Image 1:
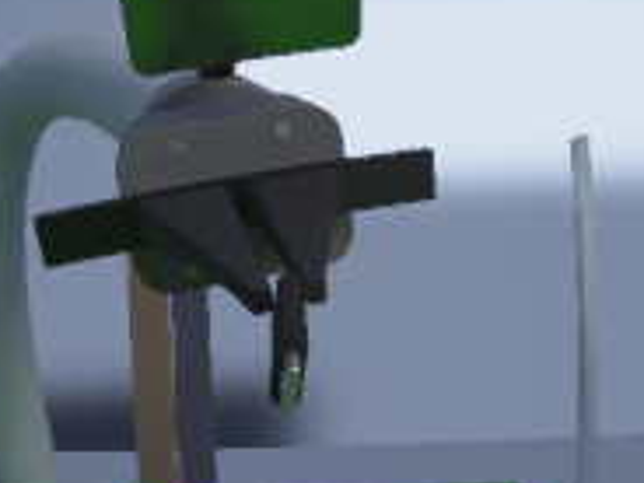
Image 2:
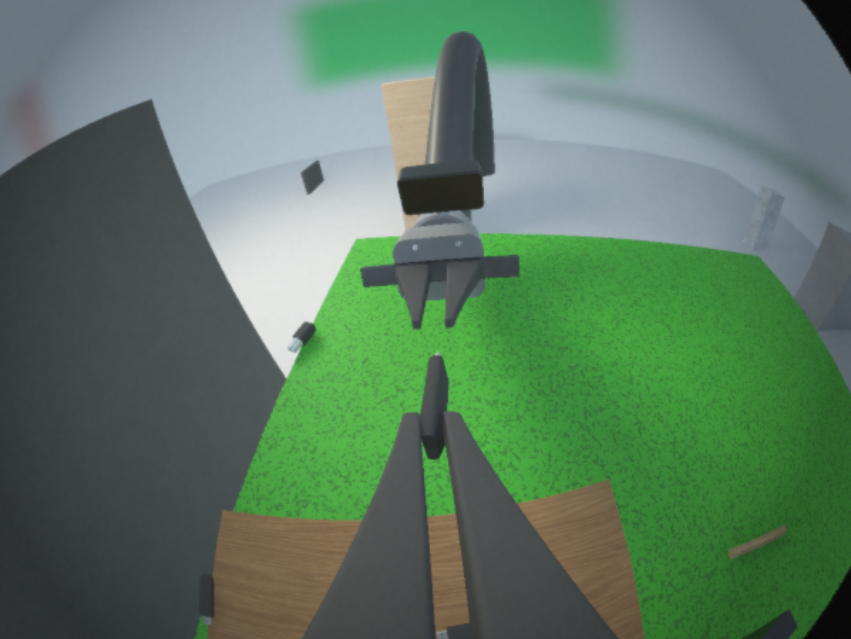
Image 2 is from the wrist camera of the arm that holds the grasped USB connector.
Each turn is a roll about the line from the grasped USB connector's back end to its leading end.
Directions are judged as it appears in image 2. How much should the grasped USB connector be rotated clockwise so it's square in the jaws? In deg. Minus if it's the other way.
16

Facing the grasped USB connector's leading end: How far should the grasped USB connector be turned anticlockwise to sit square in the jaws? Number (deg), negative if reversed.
16
